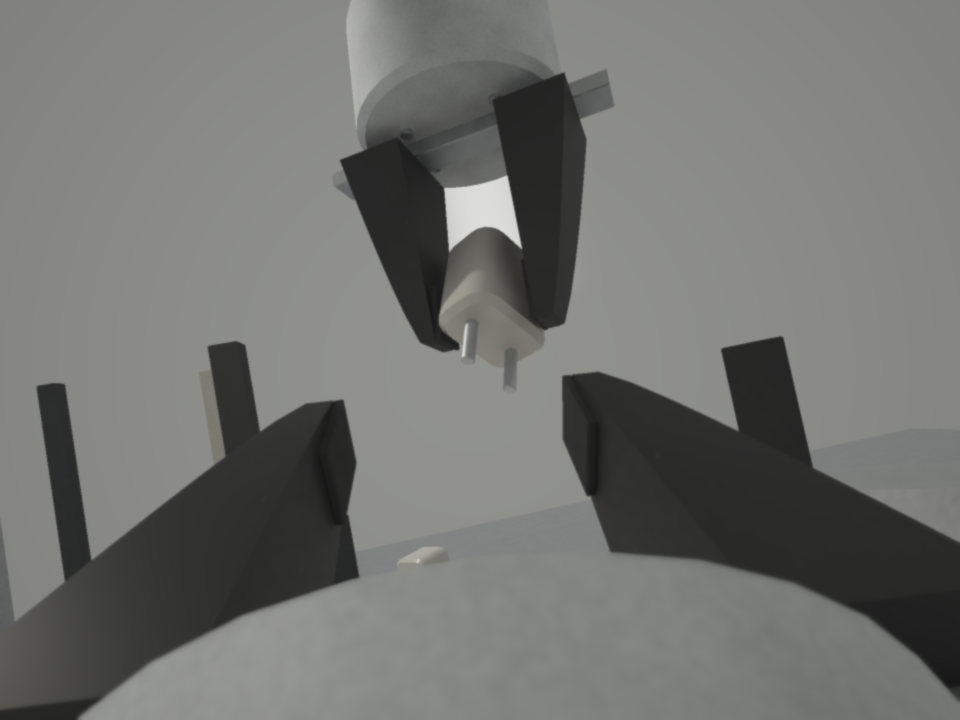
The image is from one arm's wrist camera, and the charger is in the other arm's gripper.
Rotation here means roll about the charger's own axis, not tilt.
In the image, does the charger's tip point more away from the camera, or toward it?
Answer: toward

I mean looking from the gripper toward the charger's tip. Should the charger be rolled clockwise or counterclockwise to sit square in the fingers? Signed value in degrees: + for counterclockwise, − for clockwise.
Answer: 23

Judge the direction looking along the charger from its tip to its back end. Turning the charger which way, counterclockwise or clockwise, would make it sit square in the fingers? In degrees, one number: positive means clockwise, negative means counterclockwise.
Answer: 23
